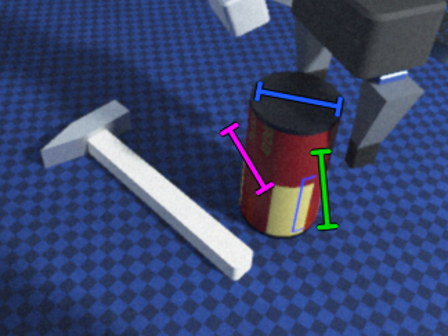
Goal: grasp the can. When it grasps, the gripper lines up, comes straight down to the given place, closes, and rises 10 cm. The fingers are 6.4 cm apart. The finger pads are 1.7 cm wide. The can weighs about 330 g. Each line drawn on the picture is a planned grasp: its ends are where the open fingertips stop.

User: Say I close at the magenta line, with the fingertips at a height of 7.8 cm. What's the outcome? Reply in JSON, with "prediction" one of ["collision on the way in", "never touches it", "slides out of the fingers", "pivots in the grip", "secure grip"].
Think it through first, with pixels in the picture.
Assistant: Open fingertips: [229, 129] and [264, 188]
Way in: clear.
The fingers overlap it by 4.4 cm from their tips.
They meet a corner or a slope.
That's too steep for friction to hold.
Answer: {"prediction": "slides out of the fingers"}
